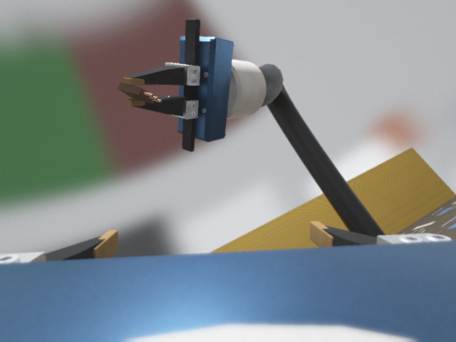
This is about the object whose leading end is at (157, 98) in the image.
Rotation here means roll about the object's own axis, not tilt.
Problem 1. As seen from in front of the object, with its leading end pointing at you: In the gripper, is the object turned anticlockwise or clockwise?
Clockwise
